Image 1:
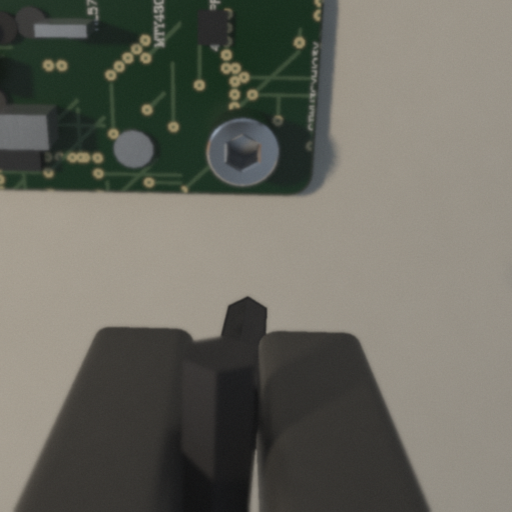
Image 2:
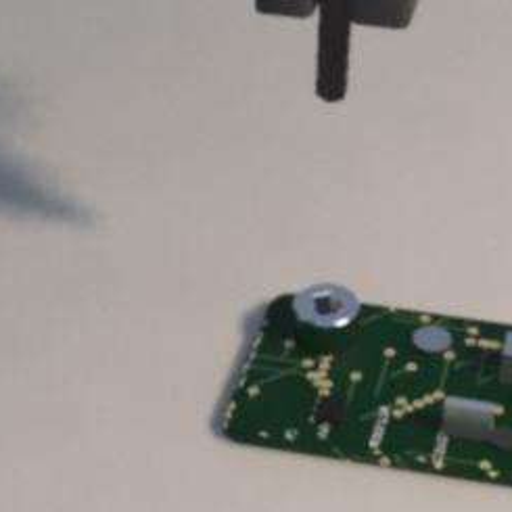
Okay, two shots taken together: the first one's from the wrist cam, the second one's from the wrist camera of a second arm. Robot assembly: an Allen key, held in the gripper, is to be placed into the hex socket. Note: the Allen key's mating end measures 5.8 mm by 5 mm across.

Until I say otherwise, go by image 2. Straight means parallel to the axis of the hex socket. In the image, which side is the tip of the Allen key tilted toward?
Left

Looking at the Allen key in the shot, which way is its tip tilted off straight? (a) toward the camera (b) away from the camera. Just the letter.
b

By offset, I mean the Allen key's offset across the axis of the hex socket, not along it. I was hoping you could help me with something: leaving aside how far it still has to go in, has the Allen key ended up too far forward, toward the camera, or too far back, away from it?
back

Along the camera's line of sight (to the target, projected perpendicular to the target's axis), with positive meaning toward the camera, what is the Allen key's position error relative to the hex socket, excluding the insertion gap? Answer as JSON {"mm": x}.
{"mm": -7.4}

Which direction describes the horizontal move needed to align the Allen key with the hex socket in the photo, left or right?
Left
